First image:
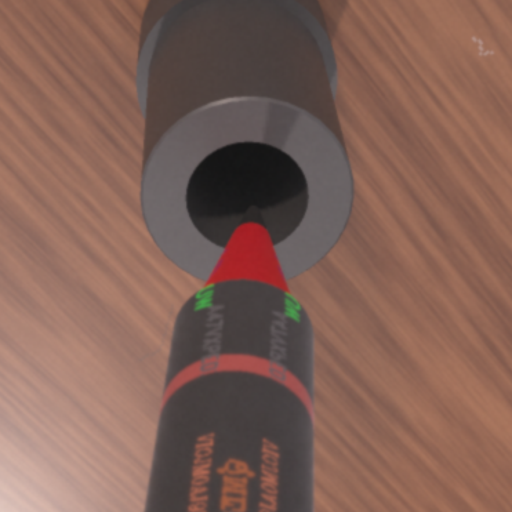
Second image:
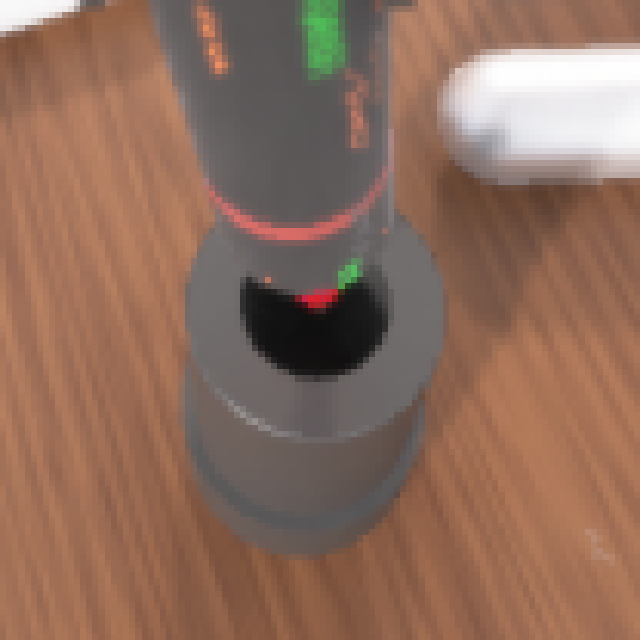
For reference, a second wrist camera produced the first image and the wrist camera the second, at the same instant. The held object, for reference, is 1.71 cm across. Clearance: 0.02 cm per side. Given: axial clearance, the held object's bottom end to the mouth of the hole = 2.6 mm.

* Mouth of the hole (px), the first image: (247, 198)
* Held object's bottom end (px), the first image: (253, 210)
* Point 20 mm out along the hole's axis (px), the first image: (253, 269)
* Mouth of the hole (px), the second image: (315, 302)
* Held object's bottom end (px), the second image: (320, 303)
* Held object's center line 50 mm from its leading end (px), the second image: (291, 124)
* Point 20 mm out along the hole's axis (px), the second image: (323, 241)
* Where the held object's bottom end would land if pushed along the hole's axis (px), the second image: (319, 310)
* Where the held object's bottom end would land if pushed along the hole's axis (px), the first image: (252, 202)
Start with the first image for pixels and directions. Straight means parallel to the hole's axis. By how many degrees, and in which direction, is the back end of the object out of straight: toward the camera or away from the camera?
1.8°, away from the camera
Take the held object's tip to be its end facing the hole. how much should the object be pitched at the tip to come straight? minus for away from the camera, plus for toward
-1.8°
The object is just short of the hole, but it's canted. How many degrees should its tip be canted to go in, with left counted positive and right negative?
+5.1°
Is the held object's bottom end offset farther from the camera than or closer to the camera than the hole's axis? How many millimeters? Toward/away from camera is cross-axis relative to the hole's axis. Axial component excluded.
Farther, 0.8 mm
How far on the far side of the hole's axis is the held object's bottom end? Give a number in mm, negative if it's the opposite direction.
0.8
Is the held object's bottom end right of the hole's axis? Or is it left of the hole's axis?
Right
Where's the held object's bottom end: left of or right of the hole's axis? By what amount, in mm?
Right, 0.7 mm
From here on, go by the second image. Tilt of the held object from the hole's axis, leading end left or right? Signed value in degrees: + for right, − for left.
5.2
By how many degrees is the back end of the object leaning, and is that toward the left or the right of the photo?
5.2°, toward the left.
